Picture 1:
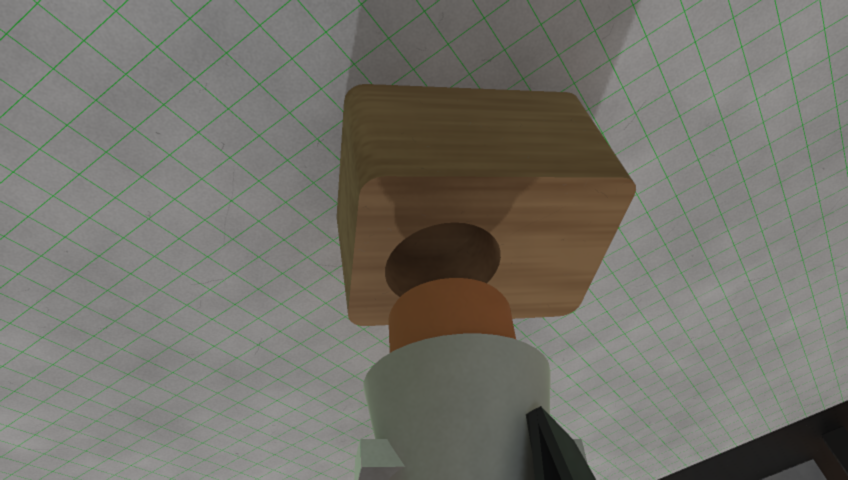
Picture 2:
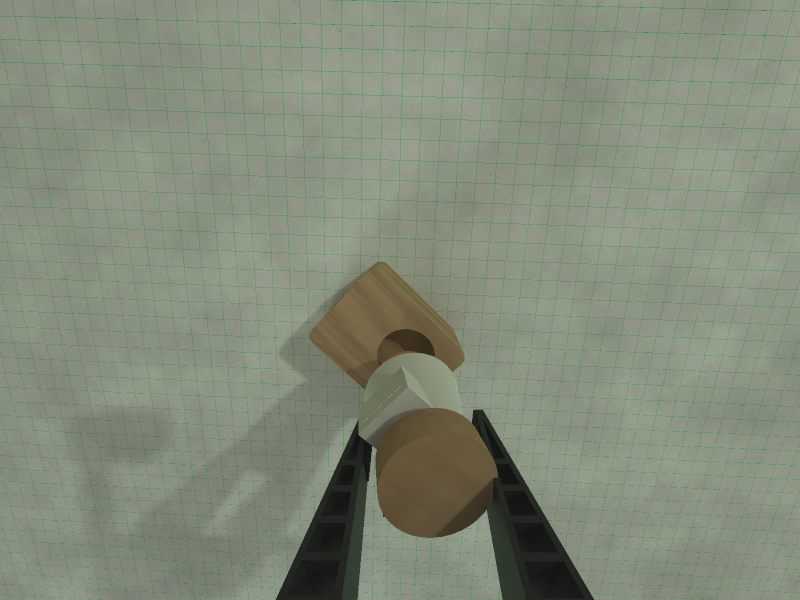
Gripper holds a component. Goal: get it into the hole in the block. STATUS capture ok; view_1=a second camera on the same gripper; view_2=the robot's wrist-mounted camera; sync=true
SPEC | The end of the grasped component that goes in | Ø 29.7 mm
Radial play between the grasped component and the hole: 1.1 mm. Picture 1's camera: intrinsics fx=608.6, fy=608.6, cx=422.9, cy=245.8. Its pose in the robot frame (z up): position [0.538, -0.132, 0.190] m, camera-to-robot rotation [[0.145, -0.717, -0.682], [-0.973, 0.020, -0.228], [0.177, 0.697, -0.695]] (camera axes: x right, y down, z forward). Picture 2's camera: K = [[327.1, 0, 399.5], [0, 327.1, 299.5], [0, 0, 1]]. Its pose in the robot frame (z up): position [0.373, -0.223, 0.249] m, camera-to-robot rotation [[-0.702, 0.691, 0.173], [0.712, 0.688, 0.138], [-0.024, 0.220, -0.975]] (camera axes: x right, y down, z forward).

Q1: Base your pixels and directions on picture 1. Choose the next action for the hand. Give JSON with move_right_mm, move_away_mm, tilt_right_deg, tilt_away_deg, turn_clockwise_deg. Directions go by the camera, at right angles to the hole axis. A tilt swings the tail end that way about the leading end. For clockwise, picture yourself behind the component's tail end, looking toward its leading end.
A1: {"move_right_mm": 1.7, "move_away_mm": 3.4, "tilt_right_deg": 7, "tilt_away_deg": -4, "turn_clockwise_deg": 0}
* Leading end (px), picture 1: (448, 312)
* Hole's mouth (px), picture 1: (443, 266)
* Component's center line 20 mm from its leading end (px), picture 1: (457, 387)
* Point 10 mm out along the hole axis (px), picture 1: (451, 294)
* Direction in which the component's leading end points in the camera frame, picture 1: [-0.07, -0.76, 0.64]
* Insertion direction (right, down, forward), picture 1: [-0.18, -0.70, 0.69]
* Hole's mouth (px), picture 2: (405, 356)
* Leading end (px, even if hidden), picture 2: (406, 378)
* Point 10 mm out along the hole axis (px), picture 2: (405, 364)
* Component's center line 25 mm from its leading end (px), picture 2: (414, 404)
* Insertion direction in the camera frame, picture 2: [0.02, -0.22, 0.98]
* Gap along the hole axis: 18.1 mm
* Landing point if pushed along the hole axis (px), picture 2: (406, 363)
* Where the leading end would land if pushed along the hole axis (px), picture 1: (434, 260)
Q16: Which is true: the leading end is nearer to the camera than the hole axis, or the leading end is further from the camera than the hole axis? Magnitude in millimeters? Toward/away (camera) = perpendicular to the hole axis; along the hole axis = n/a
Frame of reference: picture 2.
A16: 3.8 mm further
